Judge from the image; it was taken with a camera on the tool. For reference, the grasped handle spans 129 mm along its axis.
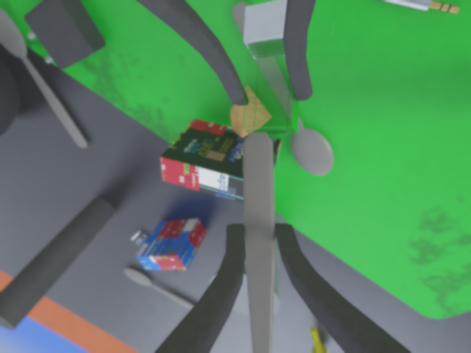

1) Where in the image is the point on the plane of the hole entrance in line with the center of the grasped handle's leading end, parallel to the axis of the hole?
[257, 130]
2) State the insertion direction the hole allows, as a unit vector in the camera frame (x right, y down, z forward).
[0.07, -0.99, 0.15]
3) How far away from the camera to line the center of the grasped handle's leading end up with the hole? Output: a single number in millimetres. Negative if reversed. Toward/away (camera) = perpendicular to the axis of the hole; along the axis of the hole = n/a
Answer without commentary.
1.4
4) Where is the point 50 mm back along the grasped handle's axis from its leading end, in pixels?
[260, 265]
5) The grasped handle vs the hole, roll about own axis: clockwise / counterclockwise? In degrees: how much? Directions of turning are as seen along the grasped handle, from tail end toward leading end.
clockwise, 11°
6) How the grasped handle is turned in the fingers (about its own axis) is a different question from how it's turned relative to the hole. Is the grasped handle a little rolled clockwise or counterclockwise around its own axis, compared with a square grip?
counterclockwise
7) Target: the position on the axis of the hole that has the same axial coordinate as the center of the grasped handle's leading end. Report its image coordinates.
[270, 134]
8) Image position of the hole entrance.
[270, 132]
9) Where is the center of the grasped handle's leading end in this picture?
[257, 133]
